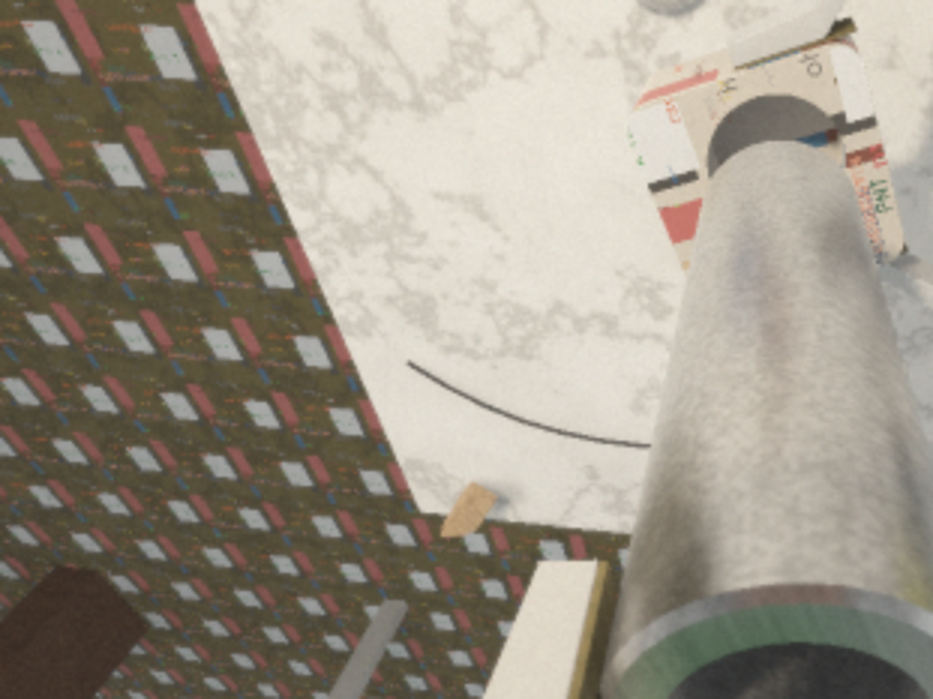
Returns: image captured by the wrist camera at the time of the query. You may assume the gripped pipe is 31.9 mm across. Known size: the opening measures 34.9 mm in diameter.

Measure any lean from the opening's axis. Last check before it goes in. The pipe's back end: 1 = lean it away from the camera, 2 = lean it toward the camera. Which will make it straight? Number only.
1

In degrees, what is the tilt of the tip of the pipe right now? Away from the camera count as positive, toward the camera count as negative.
+3°

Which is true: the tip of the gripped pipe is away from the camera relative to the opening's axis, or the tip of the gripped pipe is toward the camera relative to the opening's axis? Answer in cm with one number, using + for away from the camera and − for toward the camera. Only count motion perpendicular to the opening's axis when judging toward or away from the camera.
-0.45

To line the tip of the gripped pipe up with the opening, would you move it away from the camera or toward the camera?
away

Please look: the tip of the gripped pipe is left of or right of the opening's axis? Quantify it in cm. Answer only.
right, 0.04 cm

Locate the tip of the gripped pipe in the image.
(780, 219)

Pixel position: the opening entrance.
(776, 164)

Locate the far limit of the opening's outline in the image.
(778, 227)

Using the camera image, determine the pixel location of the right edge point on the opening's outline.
(845, 161)

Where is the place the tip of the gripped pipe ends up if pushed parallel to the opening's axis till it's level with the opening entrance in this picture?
(777, 146)

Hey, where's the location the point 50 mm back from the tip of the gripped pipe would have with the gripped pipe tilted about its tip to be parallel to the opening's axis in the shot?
(785, 363)
